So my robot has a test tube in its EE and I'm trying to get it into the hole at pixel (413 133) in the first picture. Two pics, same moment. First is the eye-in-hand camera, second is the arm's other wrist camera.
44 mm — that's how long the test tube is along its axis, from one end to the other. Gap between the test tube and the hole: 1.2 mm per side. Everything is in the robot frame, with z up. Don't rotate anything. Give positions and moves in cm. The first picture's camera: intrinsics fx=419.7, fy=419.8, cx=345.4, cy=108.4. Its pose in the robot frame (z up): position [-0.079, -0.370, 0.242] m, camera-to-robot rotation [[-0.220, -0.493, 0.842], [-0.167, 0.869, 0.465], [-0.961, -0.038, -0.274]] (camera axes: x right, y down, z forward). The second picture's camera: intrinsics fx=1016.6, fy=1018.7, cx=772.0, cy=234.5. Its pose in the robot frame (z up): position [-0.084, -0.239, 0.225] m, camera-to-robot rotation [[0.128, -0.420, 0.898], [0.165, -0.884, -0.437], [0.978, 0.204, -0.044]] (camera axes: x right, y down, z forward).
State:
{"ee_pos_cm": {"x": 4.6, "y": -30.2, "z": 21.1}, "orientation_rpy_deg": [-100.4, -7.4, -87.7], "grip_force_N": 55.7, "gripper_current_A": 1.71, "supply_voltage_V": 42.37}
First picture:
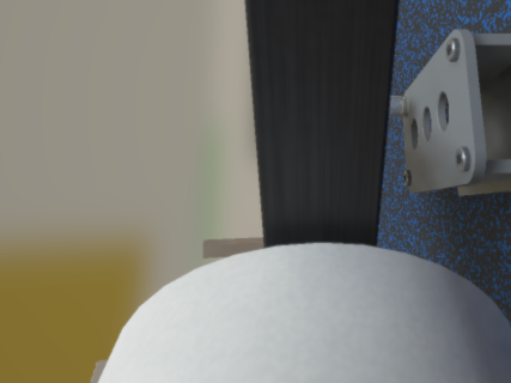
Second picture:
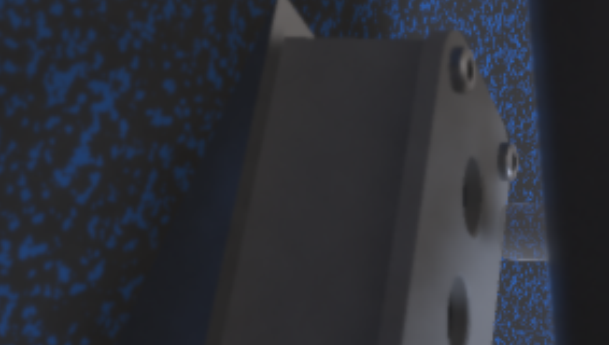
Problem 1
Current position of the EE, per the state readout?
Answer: {"x": 4.6, "y": -30.2, "z": 21.1}
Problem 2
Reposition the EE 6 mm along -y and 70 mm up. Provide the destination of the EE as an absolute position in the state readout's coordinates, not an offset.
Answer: {"x": 4.6, "y": -30.8, "z": 28.1}
